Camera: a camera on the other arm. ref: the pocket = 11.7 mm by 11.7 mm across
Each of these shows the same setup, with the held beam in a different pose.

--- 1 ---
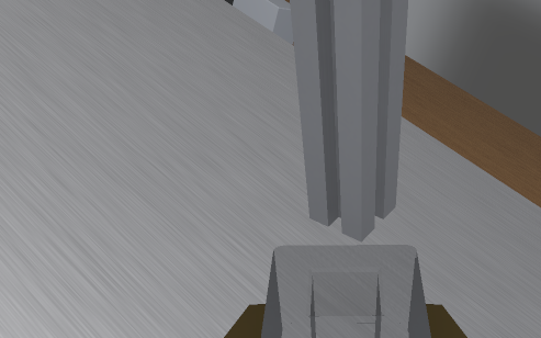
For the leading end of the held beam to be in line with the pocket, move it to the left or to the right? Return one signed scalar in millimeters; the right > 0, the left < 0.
-1.2

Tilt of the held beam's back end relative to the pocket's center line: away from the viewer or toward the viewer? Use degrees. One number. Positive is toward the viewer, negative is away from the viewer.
8

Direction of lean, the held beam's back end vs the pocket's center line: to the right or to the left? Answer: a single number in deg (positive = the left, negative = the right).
1

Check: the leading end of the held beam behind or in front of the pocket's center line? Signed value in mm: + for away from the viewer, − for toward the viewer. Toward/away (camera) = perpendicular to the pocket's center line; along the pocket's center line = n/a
4.4
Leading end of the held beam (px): (352, 212)
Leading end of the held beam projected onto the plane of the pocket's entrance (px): (352, 274)

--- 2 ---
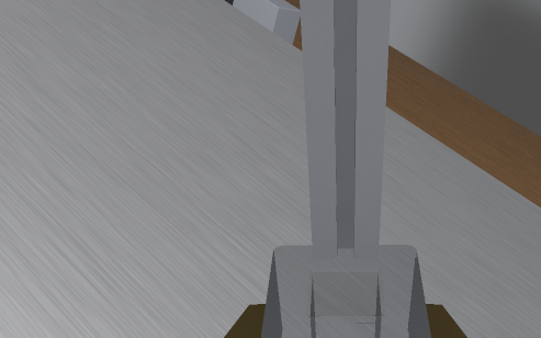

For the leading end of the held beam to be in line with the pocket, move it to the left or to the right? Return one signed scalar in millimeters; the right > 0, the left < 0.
0.0

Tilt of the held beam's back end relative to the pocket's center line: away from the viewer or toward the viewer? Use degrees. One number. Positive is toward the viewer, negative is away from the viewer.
0

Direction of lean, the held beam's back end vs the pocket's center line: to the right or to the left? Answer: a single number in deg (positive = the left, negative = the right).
0

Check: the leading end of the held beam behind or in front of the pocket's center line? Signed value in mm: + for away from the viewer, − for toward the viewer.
0.0
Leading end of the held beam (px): (345, 240)
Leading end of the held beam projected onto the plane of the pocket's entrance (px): (345, 290)

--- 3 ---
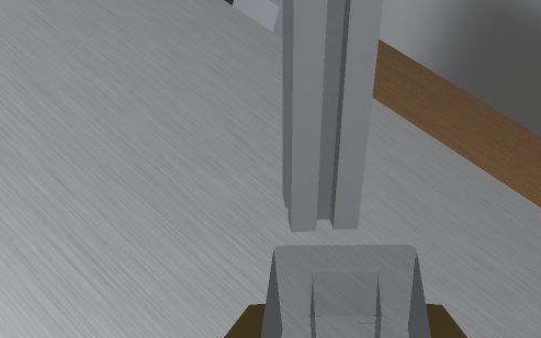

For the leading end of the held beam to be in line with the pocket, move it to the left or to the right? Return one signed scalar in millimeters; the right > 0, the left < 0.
4.0

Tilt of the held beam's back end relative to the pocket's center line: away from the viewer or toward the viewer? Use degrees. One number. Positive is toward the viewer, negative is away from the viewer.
1

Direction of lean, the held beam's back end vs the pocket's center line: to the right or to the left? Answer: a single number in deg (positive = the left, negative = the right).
-4

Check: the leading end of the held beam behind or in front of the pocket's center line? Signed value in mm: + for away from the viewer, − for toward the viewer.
0.8
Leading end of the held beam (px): (319, 211)
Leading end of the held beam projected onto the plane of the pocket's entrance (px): (322, 288)

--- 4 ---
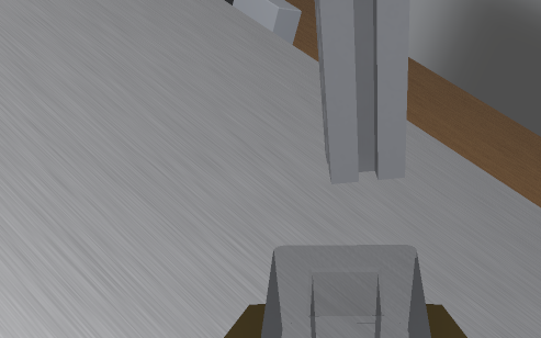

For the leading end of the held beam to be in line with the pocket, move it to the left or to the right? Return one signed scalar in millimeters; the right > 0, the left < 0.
-2.6

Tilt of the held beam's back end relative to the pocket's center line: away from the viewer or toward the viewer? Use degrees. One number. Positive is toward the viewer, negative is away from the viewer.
-2

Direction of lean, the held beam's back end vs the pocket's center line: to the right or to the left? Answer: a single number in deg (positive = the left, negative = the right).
2

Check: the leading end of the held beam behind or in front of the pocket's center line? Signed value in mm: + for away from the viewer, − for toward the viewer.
-0.7
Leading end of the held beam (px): (363, 164)
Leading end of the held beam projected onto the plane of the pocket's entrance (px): (360, 293)

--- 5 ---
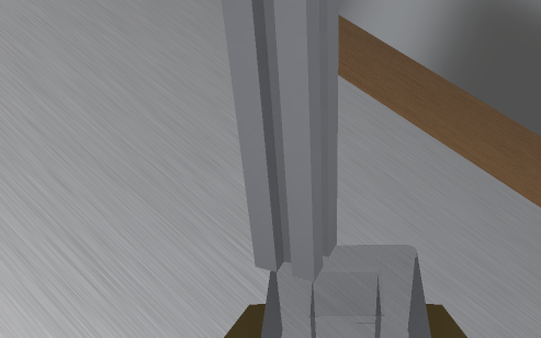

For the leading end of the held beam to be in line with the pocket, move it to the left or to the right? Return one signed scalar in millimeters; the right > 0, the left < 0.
7.8

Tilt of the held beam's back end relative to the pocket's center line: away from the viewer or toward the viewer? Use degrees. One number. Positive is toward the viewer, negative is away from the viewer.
3

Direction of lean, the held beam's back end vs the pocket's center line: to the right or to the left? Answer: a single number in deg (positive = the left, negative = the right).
-1
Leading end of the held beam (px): (297, 255)
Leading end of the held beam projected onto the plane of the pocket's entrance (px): (299, 291)

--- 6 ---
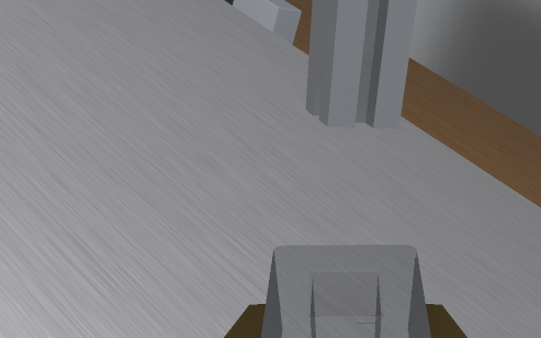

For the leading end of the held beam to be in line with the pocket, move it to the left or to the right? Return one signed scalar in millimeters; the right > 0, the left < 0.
-0.8

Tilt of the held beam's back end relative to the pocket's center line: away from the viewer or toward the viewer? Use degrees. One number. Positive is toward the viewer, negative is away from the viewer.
-12

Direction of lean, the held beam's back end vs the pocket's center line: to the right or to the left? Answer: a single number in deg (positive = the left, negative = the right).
-6

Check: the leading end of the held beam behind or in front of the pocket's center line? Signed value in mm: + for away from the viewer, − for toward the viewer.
1.3
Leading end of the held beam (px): (350, 119)
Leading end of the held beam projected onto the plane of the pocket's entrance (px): (349, 285)

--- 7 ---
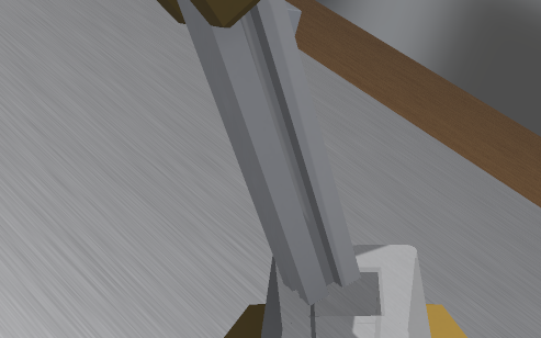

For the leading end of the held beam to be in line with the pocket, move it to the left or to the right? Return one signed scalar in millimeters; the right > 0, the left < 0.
4.1

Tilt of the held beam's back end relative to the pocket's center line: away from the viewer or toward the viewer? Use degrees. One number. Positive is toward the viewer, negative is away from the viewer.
-7

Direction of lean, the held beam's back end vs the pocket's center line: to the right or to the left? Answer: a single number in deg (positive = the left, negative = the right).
14

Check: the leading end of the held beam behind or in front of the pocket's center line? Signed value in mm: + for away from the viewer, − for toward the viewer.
0.3
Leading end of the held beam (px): (321, 280)
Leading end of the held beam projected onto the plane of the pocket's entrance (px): (321, 289)

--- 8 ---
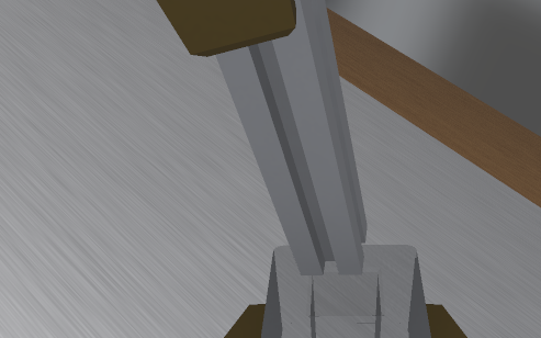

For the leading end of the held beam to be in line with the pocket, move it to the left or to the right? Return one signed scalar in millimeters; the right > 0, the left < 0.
1.8

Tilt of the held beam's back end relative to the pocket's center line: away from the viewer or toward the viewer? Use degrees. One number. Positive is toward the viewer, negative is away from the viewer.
16

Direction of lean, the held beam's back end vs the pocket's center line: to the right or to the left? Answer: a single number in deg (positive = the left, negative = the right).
9

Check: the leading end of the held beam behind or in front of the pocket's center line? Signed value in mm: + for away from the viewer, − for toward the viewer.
1.4
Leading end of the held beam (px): (334, 250)
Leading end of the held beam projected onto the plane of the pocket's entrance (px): (335, 285)
